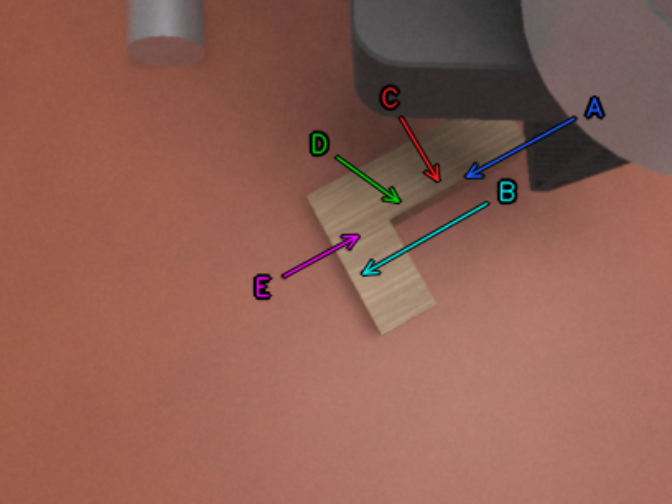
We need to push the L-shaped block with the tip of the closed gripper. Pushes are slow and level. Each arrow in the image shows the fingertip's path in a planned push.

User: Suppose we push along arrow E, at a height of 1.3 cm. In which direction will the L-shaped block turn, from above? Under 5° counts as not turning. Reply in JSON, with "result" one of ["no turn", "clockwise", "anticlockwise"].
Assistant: {"result": "no turn"}
